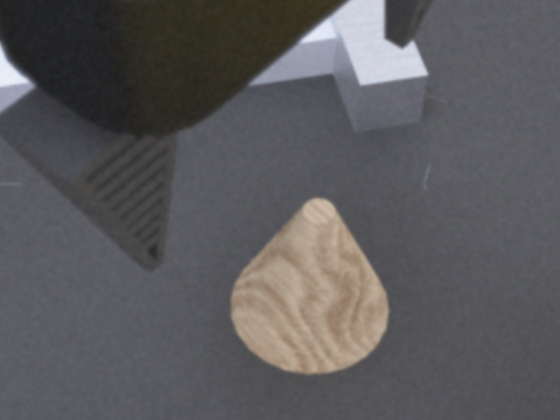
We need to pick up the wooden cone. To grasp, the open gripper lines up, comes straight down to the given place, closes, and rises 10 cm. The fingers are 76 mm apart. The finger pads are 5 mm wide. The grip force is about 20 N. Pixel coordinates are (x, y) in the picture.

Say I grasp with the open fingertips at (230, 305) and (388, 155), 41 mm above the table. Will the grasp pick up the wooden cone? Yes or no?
Yes
